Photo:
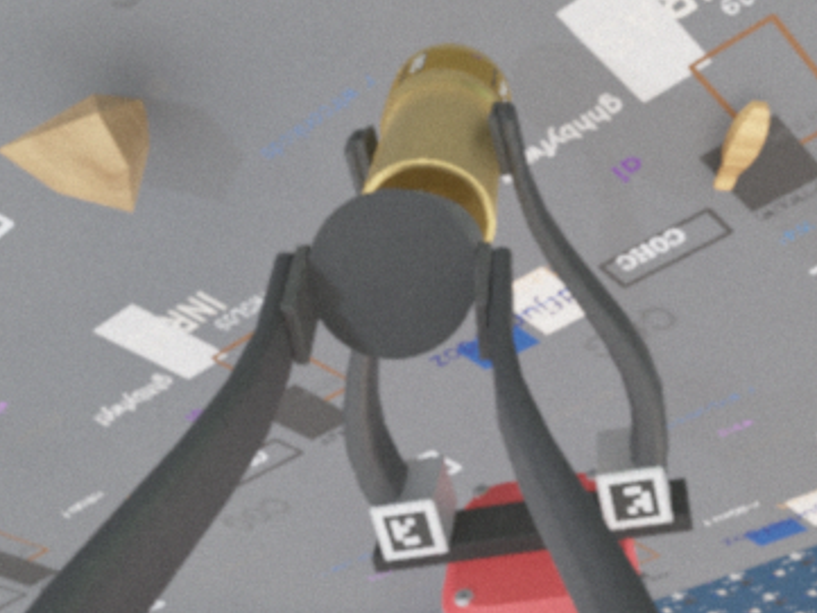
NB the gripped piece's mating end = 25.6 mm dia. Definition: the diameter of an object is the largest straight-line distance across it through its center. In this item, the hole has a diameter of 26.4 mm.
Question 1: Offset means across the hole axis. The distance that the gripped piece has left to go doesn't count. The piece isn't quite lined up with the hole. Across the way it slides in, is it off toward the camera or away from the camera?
toward
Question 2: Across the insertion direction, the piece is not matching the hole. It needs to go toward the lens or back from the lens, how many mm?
Back from the lens, 1.9 mm.
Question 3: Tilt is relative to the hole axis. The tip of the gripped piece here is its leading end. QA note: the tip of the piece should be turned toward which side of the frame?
Left
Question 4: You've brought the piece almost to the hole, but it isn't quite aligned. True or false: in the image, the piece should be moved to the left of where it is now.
True
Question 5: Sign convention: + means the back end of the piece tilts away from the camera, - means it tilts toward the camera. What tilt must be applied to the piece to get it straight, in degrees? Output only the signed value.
+25
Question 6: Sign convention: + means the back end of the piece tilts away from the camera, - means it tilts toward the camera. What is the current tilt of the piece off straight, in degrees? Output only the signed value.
-25
